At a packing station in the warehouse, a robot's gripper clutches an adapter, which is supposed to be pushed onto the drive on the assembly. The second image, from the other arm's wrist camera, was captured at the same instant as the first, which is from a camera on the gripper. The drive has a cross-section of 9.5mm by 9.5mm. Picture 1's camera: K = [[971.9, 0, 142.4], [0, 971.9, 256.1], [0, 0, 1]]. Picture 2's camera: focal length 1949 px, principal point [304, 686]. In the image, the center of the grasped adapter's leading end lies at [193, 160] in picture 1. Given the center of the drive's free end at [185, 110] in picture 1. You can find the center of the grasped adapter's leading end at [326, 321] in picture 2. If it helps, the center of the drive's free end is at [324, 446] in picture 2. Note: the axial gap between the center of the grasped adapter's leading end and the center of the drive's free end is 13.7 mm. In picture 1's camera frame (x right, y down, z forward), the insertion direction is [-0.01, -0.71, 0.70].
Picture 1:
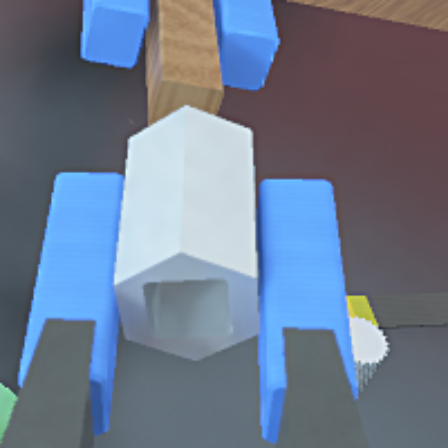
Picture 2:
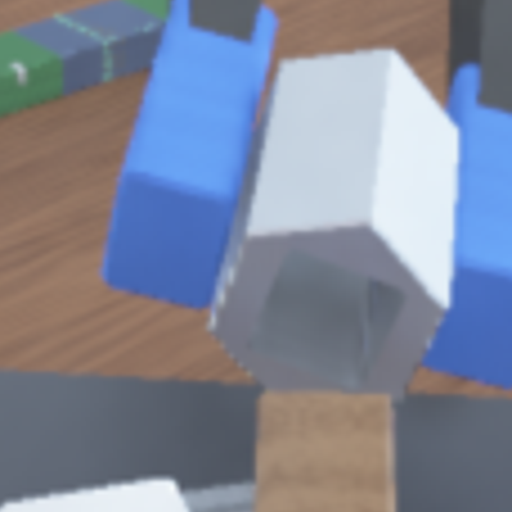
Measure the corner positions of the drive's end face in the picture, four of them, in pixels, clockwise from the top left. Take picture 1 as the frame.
[162, 79], [224, 90], [207, 140], [147, 130]
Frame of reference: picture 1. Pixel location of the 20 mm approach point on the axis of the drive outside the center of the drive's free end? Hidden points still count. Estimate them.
[192, 200]
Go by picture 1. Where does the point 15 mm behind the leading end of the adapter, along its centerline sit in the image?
[190, 234]
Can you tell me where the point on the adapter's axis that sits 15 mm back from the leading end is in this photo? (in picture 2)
[340, 220]
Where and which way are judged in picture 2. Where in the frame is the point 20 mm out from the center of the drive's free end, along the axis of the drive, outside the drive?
[326, 296]
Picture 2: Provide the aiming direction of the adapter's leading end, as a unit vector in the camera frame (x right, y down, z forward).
[-0.09, 0.69, -0.72]
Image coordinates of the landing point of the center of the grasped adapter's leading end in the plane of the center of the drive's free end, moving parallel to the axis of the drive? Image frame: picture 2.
[324, 426]
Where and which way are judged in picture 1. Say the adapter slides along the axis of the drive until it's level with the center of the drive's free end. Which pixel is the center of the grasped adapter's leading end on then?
[188, 101]
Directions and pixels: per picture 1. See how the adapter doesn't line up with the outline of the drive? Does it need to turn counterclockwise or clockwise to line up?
clockwise
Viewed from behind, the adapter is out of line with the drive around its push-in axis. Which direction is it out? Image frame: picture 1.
Counterclockwise
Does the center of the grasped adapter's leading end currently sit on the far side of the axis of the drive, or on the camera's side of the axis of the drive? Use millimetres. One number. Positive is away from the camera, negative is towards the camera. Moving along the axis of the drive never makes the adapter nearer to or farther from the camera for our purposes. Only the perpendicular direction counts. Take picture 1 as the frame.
-2
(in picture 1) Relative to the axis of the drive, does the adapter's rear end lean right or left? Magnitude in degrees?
4 deg left
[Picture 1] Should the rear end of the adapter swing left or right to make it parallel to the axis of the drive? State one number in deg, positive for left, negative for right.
-4
